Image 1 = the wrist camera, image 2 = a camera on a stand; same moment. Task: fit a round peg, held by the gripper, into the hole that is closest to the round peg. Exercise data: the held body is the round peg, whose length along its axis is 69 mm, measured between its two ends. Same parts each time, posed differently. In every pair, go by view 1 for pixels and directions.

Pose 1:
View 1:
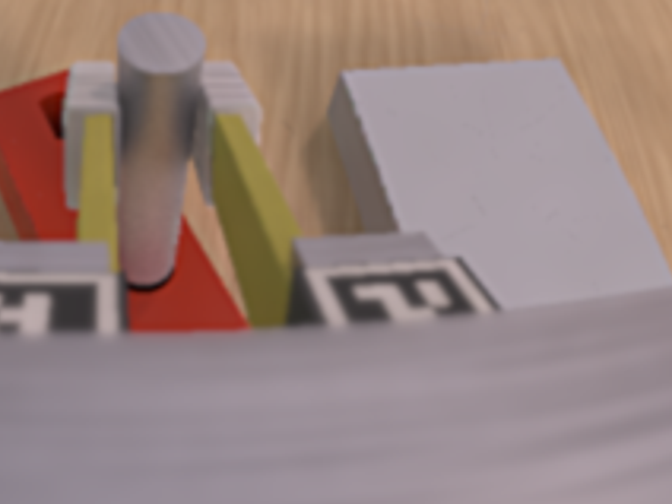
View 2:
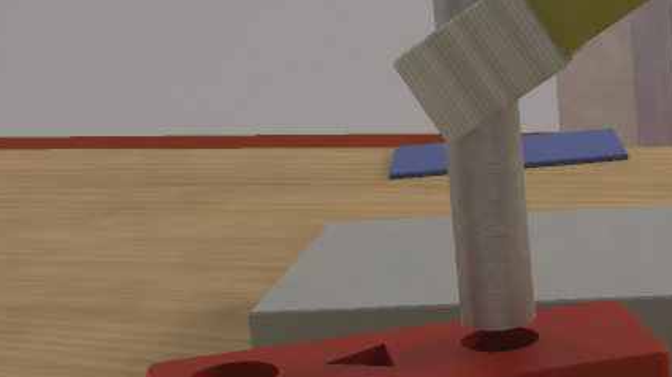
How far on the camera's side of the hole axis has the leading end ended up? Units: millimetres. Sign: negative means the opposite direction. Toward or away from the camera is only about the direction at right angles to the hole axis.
0.0
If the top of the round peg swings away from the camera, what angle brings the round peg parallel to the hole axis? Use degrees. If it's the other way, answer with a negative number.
0

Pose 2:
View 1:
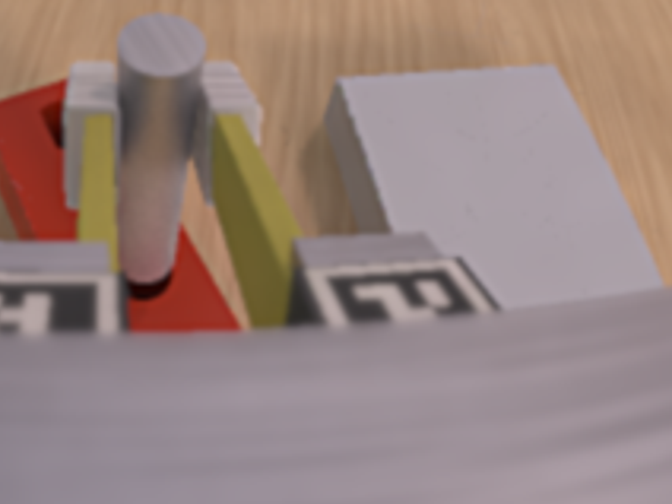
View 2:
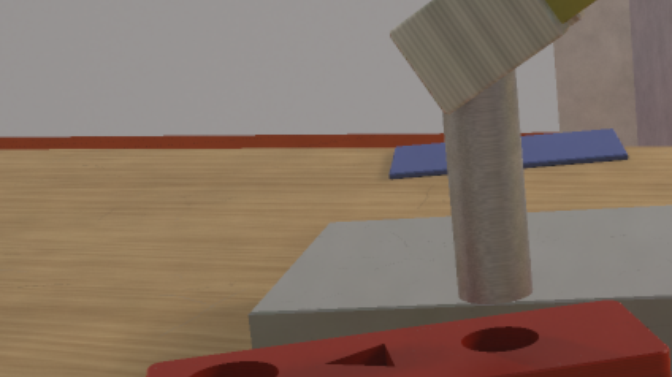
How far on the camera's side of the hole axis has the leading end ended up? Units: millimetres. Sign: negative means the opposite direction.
-0.1
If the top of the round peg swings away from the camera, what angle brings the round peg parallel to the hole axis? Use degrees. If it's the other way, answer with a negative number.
0

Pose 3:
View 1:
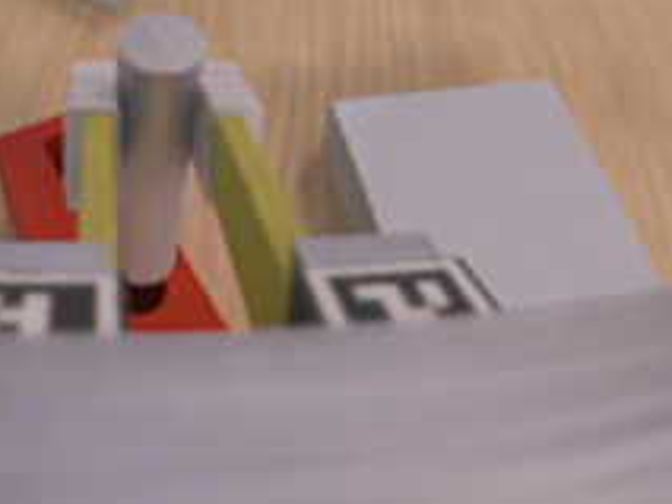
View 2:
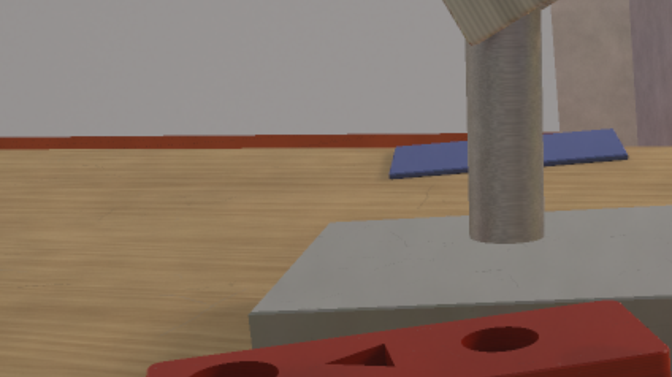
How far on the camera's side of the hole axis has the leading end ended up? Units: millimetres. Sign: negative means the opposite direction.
2.6
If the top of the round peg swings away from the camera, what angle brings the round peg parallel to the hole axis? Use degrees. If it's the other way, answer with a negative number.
3

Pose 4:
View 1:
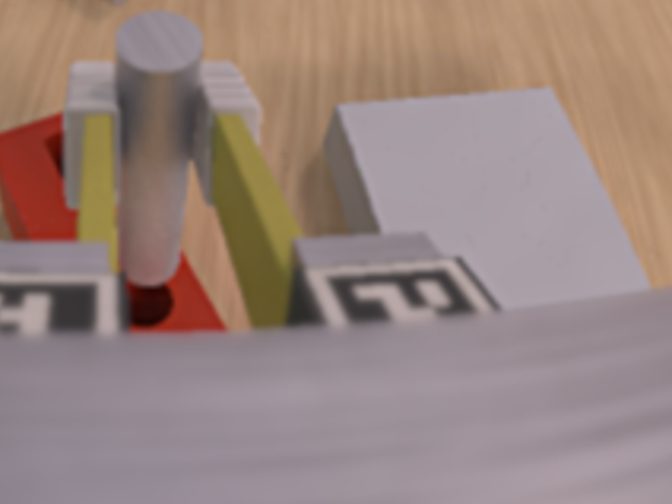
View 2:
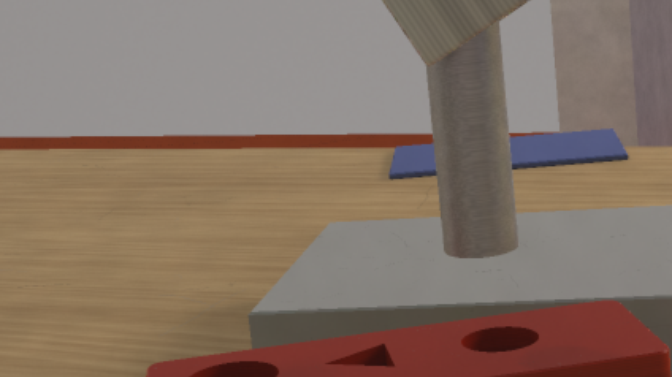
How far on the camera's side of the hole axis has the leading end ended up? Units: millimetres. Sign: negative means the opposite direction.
-2.2
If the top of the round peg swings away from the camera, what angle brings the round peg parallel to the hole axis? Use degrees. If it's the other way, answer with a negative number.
0

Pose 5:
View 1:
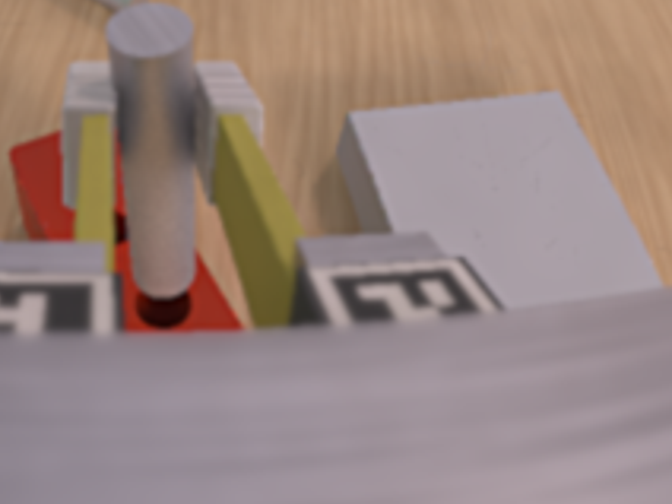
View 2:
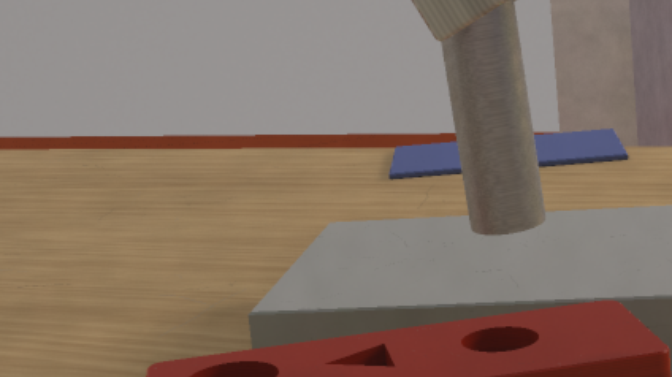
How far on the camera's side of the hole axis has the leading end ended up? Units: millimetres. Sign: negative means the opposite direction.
3.7
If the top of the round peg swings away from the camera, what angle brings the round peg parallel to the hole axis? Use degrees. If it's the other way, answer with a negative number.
-3
